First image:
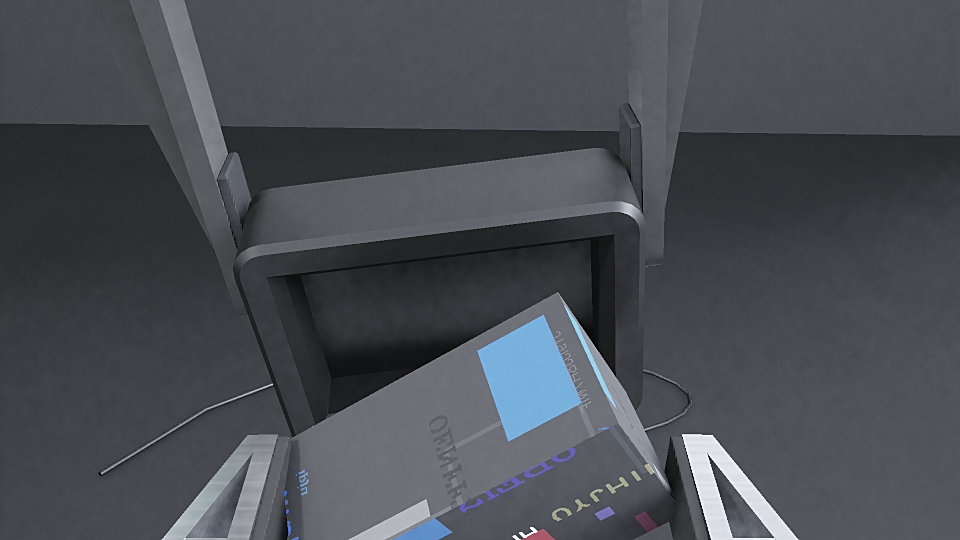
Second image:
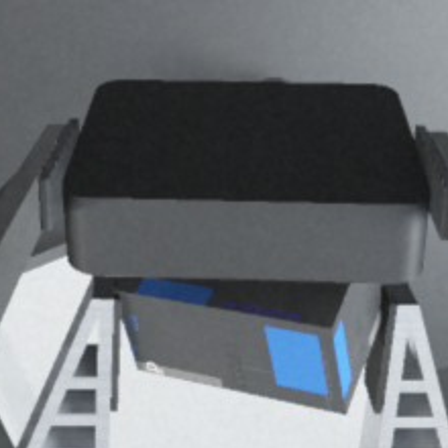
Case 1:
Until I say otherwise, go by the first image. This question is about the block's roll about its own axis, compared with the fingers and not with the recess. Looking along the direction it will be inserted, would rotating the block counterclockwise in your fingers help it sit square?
No
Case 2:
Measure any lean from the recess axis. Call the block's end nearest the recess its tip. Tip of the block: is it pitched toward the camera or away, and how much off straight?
Toward, 5°
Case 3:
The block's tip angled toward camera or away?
toward
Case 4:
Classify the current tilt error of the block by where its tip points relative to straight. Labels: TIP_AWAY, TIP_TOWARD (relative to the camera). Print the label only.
TIP_TOWARD
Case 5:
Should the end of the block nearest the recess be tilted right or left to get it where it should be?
right
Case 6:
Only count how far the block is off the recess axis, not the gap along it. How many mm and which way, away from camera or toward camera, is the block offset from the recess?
3 mm away from the camera.
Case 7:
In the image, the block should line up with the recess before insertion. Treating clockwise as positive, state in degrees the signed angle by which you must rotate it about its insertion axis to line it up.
+22°
